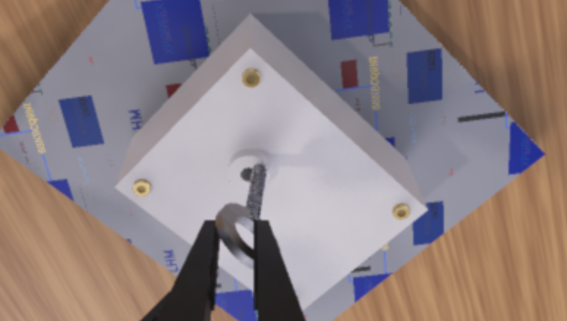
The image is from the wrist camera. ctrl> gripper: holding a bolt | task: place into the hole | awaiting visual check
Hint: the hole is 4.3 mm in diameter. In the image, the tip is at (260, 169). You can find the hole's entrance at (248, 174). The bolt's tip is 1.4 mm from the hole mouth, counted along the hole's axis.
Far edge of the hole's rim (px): (248, 181)
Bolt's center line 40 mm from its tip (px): (245, 255)
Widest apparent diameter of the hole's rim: 16 px
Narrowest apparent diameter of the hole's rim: 14 px
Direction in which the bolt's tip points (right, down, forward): [0.09, -0.47, 0.88]
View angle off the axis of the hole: 28.7°
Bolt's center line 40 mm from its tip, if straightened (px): (262, 257)
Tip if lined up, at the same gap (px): (248, 177)

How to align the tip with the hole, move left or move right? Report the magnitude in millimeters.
Left, 3.0 mm

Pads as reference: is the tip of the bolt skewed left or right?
Right

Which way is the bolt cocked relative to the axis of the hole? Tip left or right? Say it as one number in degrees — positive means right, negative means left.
5.2

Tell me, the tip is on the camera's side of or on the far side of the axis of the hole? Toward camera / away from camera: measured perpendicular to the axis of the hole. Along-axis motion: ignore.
Camera's side

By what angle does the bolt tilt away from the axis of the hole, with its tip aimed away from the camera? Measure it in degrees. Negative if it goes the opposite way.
0.5
